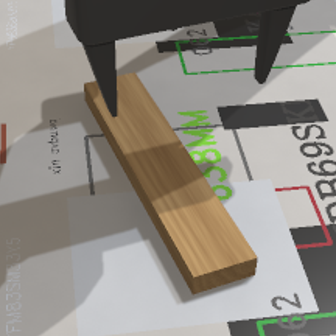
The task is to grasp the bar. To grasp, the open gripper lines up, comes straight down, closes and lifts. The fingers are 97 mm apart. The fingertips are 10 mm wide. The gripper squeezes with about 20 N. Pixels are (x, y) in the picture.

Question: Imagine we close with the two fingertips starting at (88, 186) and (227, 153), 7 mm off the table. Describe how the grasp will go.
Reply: It's held firmly, and lifts cleanly.
